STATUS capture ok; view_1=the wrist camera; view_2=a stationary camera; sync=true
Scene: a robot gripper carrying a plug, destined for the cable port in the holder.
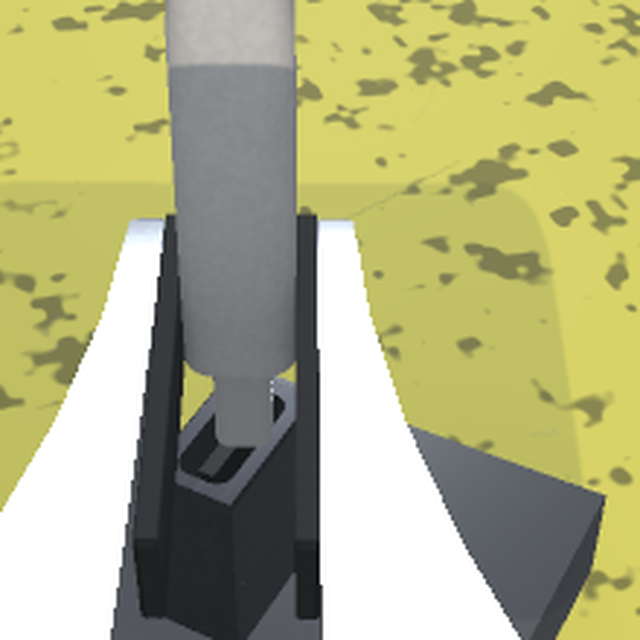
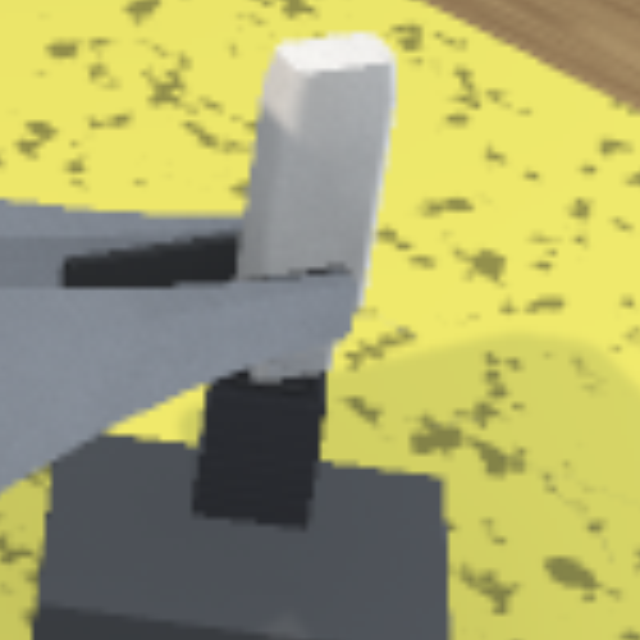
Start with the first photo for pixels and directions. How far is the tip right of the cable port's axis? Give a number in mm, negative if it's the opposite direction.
1.4
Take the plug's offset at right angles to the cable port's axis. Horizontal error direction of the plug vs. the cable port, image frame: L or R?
R
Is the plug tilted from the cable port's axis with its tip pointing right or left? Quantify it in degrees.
0 degrees
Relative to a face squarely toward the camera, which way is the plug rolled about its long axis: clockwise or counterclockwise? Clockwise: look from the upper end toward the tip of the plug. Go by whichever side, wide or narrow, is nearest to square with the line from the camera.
clockwise
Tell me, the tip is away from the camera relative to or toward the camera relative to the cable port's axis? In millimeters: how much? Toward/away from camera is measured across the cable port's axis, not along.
away, 2.0 mm
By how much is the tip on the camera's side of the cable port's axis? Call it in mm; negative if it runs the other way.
-2.0
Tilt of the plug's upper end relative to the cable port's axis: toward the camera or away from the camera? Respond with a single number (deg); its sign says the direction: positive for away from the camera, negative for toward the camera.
0
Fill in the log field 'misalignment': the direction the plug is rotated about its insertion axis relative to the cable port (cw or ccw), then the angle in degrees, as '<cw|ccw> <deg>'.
ccw 28
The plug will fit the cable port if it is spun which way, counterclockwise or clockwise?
clockwise
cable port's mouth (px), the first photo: (232, 433)
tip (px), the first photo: (245, 400)
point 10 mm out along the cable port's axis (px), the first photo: (229, 356)
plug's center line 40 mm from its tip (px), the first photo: (234, 39)
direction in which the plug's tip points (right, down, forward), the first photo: [0.00, 0.81, 0.59]
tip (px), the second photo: (287, 367)
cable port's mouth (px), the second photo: (268, 378)
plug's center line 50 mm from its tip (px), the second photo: (334, 61)
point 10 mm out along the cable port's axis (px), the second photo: (277, 319)
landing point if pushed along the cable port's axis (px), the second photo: (285, 381)
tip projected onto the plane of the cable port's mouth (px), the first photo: (246, 418)
